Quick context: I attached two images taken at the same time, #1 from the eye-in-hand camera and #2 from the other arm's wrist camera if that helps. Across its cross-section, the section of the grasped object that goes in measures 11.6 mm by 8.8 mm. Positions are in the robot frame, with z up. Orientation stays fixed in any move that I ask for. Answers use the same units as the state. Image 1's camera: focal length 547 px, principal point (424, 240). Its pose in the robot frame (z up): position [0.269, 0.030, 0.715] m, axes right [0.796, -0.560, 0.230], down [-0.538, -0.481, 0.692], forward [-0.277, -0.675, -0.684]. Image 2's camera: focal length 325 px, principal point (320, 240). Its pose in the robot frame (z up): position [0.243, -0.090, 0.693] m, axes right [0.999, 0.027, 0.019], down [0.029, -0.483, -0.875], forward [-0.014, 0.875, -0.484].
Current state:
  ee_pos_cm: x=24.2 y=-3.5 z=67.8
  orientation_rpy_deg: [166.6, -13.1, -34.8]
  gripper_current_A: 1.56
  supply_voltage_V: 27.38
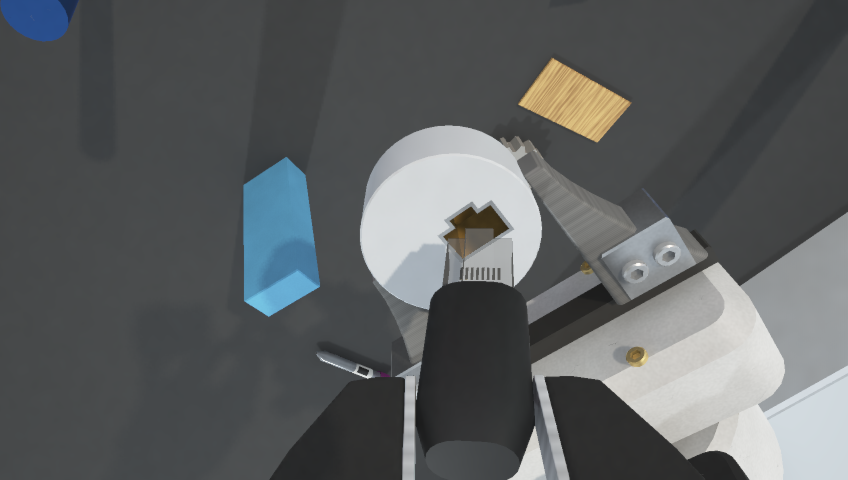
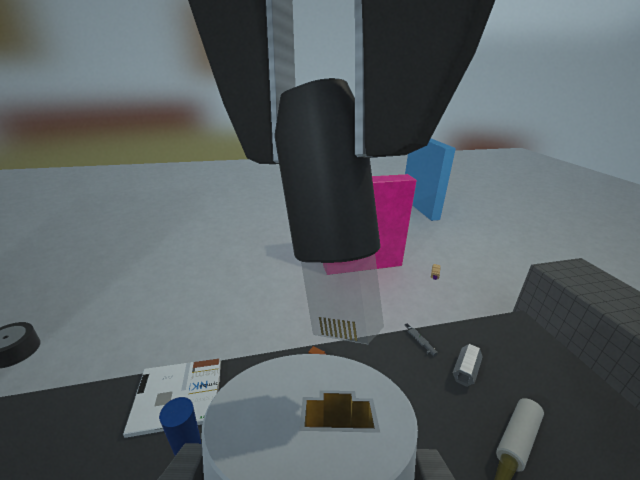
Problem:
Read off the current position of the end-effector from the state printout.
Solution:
x=24.2 y=-3.5 z=67.8
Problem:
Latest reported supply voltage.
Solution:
27.38 V
